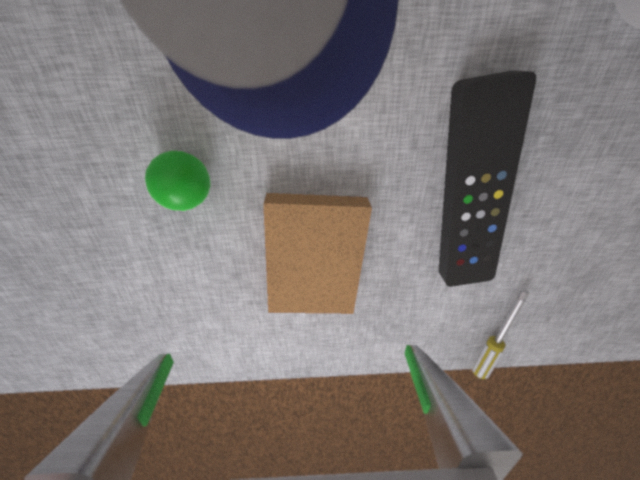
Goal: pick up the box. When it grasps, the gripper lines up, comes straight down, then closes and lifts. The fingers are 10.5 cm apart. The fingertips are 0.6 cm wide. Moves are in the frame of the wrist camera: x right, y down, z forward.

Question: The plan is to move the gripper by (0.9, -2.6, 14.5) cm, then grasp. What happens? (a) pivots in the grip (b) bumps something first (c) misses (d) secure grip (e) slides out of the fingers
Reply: d
